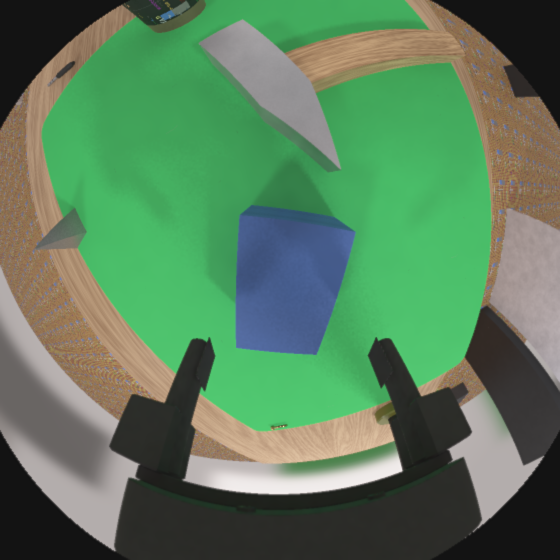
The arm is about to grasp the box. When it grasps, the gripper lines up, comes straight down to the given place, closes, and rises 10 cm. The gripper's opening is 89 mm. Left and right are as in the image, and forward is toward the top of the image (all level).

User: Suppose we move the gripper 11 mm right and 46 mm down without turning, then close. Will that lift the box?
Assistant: No.
